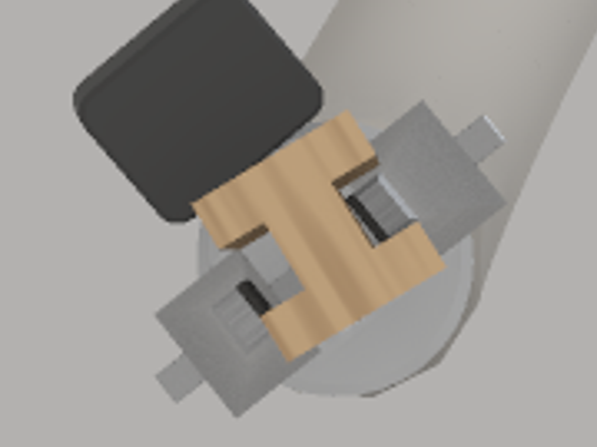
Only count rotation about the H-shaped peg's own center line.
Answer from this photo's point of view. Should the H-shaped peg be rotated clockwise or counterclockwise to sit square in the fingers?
Counterclockwise
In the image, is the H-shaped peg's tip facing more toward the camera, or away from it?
Toward
